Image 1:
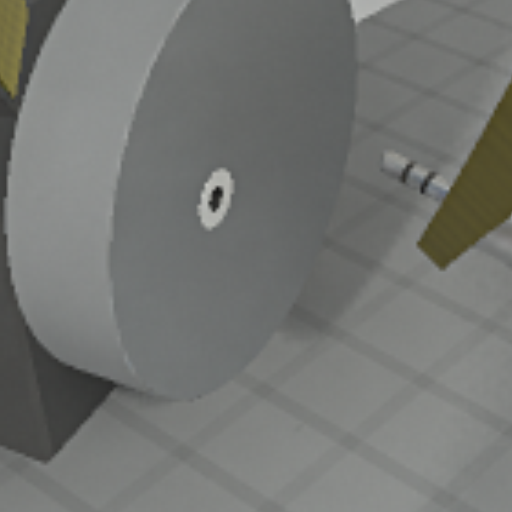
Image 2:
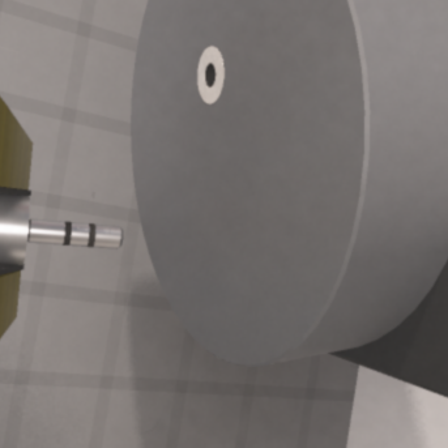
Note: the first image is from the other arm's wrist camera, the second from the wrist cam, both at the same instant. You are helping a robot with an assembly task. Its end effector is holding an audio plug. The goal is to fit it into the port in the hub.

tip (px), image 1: (383, 159)
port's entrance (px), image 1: (216, 198)
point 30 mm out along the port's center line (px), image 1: (413, 256)
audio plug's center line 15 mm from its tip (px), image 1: (468, 205)
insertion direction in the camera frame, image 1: [-0.88, -0.35, 0.32]
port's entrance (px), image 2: (210, 75)
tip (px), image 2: (121, 237)
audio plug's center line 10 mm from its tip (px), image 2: (54, 232)
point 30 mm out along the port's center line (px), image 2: (9, 68)
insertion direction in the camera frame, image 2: [0.90, -0.06, 0.42]
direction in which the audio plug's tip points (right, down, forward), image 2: [0.95, 0.09, 0.29]
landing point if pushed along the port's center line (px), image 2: (206, 230)
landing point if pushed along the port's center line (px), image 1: (299, 137)
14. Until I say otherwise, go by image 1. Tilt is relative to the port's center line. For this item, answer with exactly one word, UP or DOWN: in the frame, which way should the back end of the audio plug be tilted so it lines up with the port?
UP
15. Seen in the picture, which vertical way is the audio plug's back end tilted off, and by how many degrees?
Down, 12°
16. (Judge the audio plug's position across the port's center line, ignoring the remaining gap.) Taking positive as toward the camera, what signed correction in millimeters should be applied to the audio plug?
+21.2 mm
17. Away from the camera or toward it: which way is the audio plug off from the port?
away
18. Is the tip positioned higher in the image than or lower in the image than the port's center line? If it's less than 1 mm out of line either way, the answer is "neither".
higher
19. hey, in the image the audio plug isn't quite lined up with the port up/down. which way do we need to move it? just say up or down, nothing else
down
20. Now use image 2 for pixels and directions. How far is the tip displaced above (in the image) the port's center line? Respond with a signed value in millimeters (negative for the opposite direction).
-24.1
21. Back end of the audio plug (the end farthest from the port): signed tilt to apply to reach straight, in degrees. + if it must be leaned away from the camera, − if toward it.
-9°
